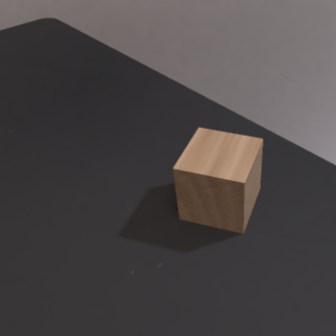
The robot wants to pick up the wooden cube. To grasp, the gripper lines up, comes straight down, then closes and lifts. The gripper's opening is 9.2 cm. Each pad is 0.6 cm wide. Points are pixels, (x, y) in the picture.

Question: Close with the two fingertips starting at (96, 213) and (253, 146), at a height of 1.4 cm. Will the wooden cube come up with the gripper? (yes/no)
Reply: no
